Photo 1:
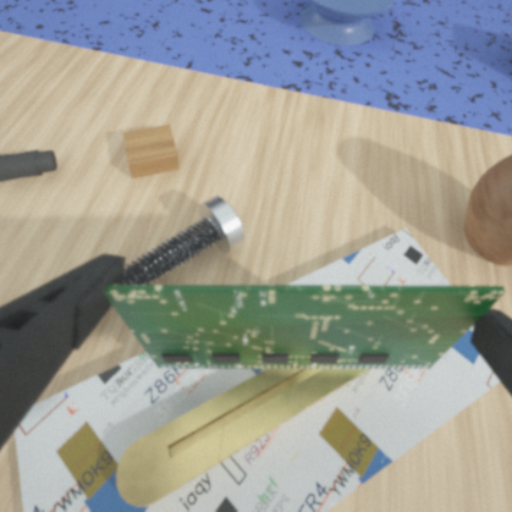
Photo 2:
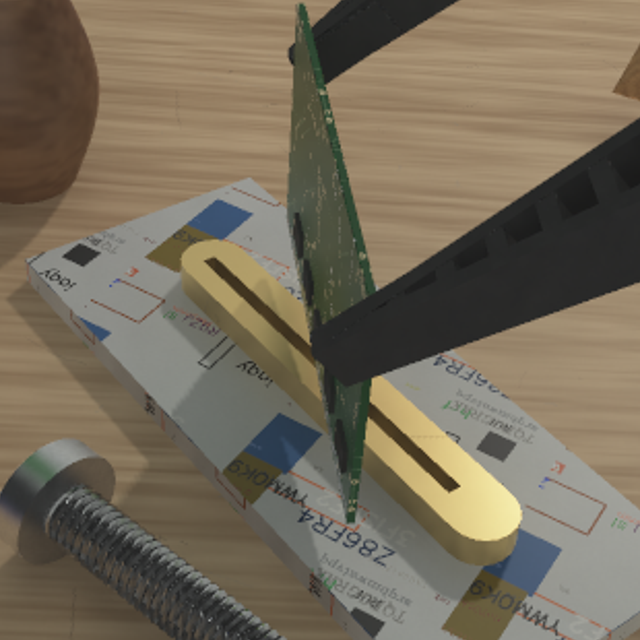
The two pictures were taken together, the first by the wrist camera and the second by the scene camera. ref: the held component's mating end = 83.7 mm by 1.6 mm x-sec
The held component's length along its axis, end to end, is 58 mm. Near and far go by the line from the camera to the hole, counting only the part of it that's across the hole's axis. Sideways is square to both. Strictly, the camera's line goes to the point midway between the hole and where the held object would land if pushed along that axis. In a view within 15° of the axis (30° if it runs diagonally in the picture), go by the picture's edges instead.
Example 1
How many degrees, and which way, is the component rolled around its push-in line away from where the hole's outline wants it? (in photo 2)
28° clockwise.

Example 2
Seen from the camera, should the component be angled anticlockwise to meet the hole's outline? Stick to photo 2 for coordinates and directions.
Yes

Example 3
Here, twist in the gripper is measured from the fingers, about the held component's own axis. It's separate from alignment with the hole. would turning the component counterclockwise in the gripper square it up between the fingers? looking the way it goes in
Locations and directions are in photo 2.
no

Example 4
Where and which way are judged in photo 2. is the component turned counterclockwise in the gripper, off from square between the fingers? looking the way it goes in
yes

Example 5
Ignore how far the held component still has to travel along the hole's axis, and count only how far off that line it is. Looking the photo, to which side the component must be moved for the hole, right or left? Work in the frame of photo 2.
Right

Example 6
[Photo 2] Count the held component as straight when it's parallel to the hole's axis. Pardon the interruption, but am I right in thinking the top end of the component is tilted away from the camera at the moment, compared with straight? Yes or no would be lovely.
No

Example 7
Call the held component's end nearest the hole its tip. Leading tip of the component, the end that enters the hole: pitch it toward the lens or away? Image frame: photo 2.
Toward the lens

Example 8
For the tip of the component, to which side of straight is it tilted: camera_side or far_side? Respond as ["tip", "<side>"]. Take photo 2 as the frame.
["tip", "far_side"]

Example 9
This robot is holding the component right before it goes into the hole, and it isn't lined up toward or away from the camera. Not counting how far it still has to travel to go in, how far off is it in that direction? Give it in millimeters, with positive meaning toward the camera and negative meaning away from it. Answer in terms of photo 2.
+3 mm

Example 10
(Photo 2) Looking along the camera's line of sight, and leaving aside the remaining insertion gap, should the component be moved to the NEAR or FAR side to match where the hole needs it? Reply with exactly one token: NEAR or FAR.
FAR
